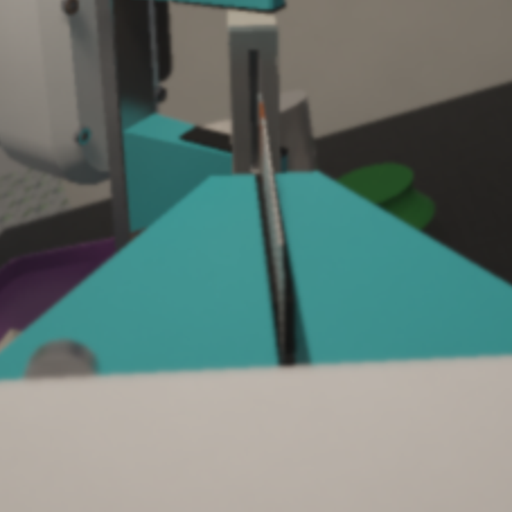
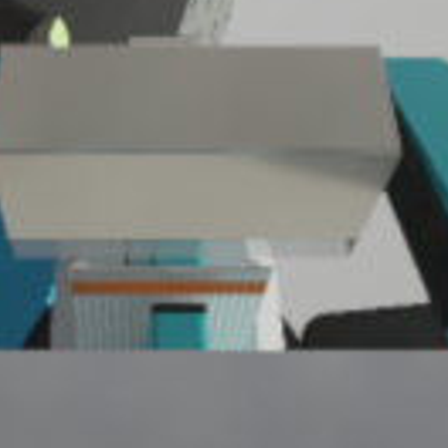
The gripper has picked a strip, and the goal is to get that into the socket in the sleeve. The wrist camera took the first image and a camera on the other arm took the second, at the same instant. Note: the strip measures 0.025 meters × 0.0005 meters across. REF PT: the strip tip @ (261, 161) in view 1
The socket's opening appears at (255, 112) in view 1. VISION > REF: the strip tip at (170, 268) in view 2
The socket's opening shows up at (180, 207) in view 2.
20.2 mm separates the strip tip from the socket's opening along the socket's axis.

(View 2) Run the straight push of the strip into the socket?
Yes. It's lined up and straight, so push it straight in.
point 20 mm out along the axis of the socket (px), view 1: (261, 159)
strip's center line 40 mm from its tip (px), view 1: (281, 338)
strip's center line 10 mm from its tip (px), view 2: (168, 293)
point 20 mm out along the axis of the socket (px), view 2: (174, 267)
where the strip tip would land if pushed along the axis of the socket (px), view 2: (176, 207)
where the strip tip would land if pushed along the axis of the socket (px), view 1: (255, 114)
